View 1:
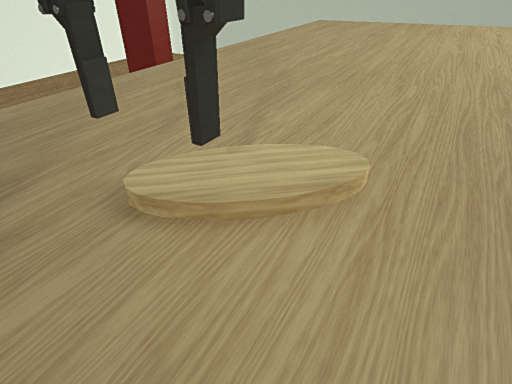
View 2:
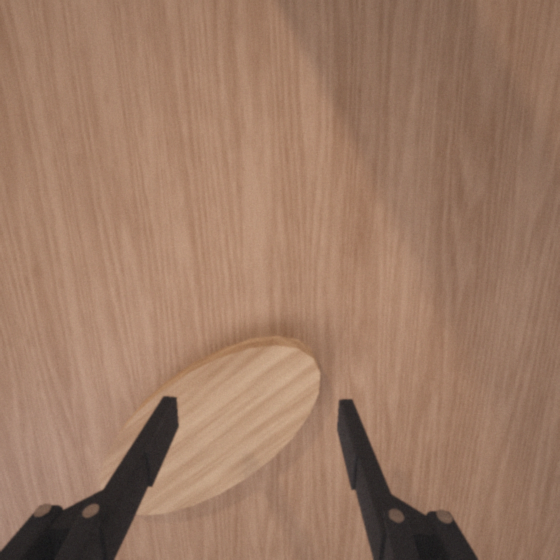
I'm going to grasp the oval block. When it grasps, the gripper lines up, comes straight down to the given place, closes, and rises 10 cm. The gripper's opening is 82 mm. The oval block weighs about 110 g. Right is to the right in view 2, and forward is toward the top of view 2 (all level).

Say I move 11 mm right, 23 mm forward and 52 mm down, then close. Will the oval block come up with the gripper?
No.

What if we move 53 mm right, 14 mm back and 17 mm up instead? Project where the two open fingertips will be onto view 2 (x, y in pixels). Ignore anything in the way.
[281, 460] and [454, 463]

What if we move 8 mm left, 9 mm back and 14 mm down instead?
[173, 408] and [318, 411]

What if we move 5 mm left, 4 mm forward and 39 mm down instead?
[187, 365] and [319, 367]
